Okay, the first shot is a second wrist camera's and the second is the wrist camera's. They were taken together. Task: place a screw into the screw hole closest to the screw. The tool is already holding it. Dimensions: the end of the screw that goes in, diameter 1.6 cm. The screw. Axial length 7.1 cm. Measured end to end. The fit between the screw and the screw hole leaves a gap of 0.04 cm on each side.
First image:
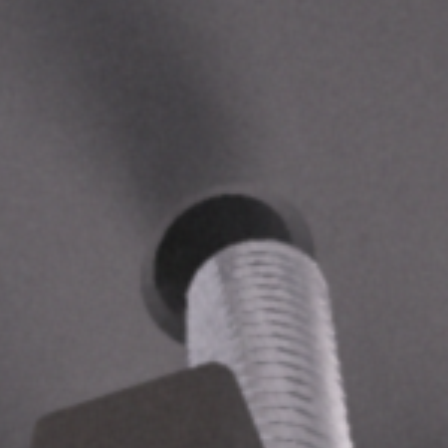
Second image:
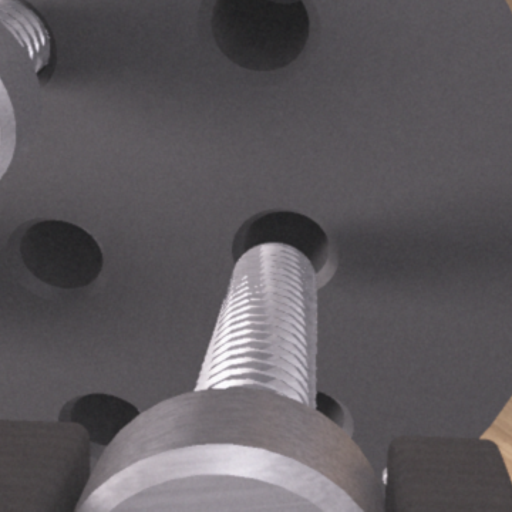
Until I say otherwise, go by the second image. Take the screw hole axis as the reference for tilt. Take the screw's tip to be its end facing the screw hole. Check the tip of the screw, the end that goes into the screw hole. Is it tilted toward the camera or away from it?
Away from it
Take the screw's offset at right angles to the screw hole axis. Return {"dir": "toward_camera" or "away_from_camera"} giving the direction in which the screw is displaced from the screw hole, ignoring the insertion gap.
{"dir": "away_from_camera"}
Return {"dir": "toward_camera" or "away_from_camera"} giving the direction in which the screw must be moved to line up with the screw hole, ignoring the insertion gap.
{"dir": "toward_camera"}
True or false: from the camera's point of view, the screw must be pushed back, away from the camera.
False
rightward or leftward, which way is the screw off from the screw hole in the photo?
leftward
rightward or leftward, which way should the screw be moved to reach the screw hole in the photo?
rightward
